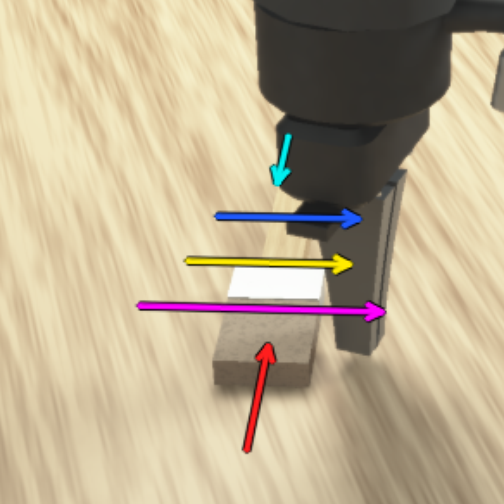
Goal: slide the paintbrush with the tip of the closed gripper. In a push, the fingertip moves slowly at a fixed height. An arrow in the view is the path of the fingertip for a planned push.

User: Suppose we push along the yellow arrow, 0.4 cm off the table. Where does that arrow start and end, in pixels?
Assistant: From (187, 260) to (349, 264)

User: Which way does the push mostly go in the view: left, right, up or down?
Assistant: right

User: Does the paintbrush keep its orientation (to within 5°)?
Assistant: No
